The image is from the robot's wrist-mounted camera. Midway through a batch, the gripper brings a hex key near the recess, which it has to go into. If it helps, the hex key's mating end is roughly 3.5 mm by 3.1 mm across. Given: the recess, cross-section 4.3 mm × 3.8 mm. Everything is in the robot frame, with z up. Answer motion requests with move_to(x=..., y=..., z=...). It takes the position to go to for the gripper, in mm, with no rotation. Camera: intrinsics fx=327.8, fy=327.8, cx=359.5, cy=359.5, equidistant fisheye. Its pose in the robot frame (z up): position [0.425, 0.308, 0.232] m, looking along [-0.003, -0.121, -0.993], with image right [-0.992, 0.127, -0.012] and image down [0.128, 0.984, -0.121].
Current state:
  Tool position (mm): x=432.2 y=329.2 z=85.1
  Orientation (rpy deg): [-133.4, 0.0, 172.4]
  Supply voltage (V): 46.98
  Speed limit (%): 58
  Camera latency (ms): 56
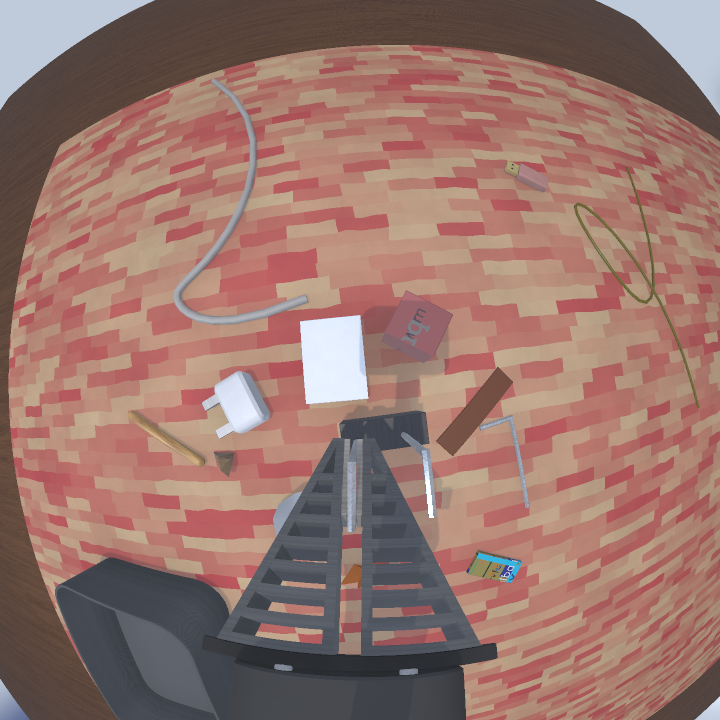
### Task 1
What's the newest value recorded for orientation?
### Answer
[-133.4, 0.0, 172.4]
